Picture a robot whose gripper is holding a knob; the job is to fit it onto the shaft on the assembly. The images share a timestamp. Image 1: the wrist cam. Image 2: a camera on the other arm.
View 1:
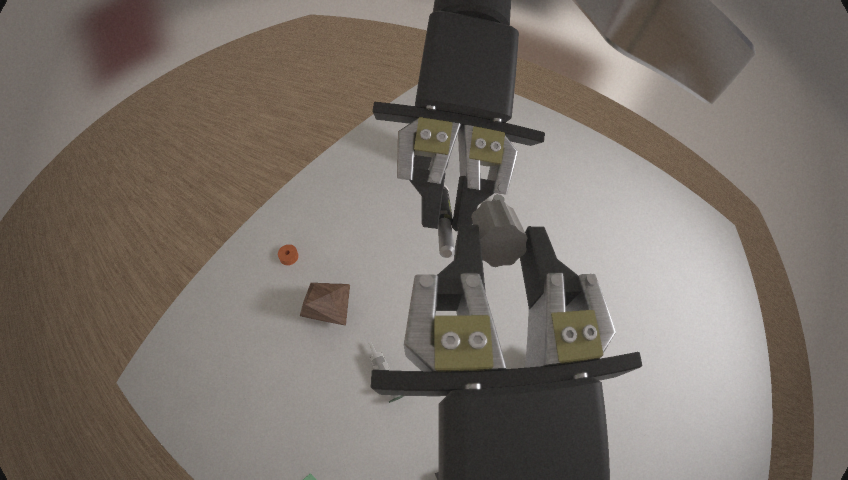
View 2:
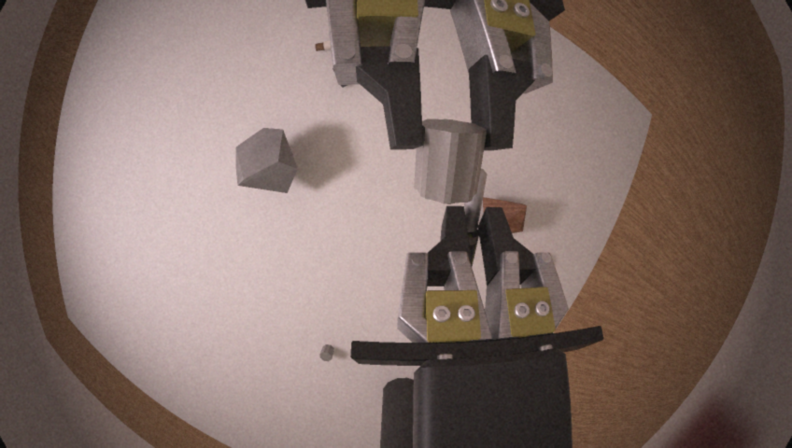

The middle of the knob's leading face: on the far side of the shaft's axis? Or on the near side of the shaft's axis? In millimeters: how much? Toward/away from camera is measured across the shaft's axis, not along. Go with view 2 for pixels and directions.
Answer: Near side, 25.5 mm

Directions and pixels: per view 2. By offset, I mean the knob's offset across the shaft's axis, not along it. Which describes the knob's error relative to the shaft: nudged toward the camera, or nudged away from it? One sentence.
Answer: It's nudged toward the camera.

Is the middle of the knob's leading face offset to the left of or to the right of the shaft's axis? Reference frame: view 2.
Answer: Left

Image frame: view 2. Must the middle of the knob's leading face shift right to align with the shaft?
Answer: Yes

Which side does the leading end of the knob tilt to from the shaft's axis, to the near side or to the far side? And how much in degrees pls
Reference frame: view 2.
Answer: 0°
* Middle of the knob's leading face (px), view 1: [493, 219]
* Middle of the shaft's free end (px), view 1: [447, 253]
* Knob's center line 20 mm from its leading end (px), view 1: [502, 245]
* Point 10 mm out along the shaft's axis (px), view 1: [448, 266]
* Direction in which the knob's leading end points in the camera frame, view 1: [0.02, -0.56, 0.83]
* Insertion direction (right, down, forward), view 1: [0.00, -0.56, 0.83]
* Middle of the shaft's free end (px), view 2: [478, 169]
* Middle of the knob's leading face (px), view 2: [445, 190]
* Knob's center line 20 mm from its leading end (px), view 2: [451, 129]
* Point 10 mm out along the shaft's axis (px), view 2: [481, 145]
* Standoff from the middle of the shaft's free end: 0.3 mm
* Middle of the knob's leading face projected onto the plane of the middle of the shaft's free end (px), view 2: [445, 190]
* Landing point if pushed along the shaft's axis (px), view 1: [493, 219]
